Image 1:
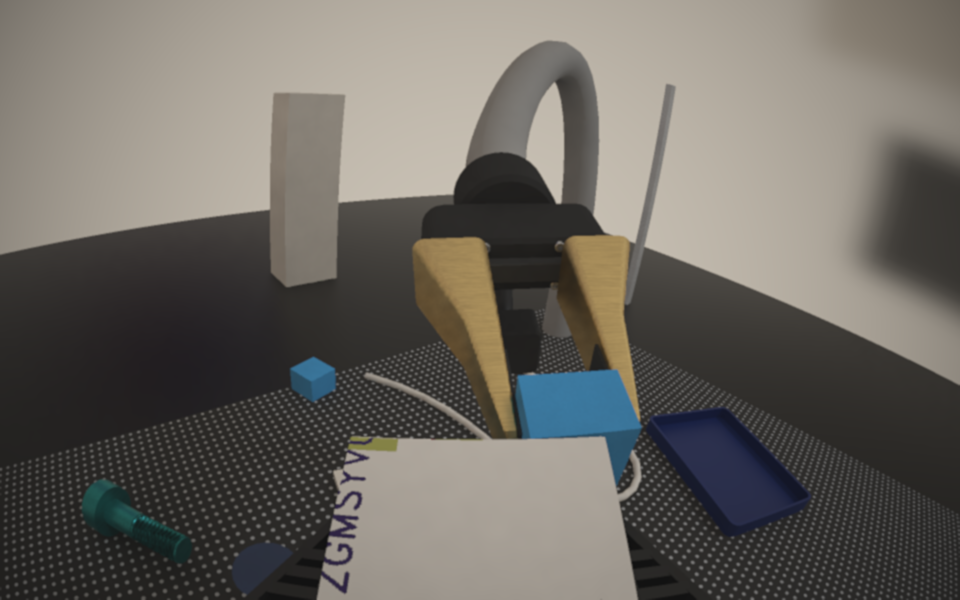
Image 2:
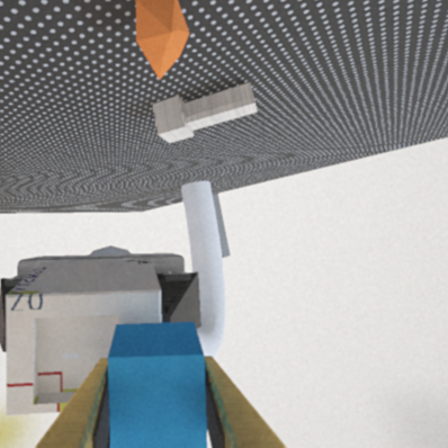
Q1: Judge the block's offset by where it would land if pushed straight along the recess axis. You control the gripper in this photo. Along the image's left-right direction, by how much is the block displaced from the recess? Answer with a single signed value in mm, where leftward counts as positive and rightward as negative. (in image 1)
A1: -31.9 mm
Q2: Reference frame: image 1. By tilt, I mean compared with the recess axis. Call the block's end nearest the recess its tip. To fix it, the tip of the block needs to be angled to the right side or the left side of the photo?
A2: It needs to be angled to the left side.
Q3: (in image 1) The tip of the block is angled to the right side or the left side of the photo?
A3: It is angled to the right side.
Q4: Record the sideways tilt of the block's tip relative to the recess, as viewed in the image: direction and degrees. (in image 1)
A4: Right, 5°
